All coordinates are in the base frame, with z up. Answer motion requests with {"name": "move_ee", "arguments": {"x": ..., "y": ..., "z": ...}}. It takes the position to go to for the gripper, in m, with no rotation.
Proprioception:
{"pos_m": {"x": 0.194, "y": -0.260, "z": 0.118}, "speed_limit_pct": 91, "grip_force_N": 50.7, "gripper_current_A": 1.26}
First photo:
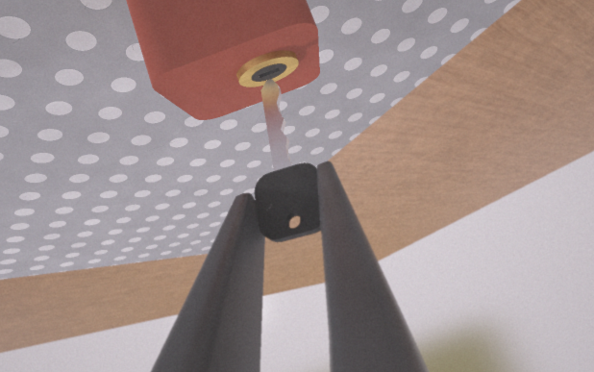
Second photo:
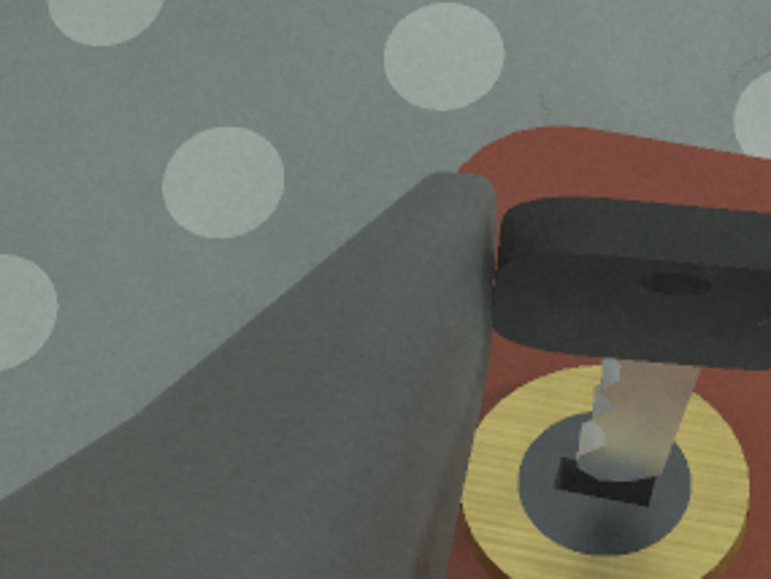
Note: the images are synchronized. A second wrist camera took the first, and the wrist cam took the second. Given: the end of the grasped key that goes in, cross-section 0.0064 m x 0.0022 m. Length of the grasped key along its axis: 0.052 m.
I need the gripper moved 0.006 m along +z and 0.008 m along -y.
{"name": "move_ee", "arguments": {"x": 0.194, "y": -0.268, "z": 0.124}}
